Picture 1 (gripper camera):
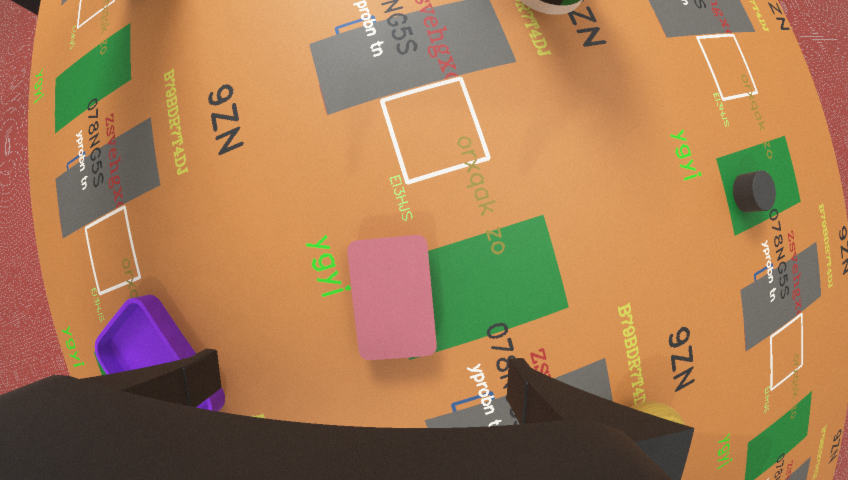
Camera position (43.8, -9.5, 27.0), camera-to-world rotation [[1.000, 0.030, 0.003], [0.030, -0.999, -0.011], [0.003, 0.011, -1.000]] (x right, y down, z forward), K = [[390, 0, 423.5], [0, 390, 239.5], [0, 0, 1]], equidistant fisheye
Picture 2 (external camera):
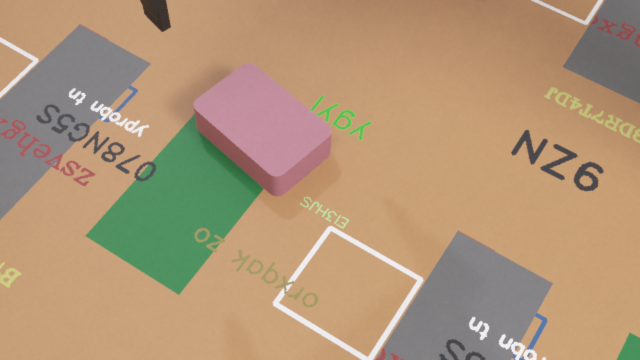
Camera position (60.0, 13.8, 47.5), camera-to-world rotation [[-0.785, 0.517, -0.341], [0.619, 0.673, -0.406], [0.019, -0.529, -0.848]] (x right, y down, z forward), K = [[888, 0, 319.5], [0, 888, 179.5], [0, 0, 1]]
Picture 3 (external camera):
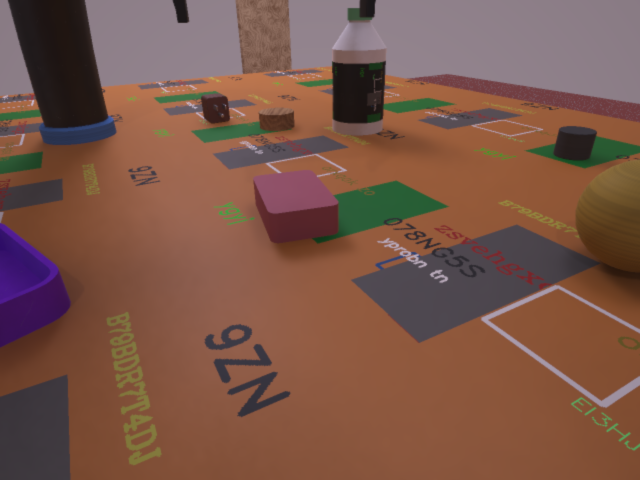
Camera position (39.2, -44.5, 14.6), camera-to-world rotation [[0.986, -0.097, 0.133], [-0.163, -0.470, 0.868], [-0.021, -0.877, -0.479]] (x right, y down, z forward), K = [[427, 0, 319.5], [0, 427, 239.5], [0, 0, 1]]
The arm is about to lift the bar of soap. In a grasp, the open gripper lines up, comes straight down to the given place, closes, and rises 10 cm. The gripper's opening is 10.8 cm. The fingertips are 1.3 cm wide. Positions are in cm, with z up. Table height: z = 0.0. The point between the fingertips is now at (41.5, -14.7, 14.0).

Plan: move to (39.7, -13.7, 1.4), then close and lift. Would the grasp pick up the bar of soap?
Yes

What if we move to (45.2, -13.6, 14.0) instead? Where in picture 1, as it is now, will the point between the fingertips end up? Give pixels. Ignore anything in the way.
(460, 353)

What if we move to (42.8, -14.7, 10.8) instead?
(395, 355)

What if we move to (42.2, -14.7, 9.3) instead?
(385, 345)

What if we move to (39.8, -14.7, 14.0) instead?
(308, 376)

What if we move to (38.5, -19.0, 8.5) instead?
(317, 412)

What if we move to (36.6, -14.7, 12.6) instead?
(245, 355)

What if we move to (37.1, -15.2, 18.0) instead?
(188, 422)

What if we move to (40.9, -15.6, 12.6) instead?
(345, 387)
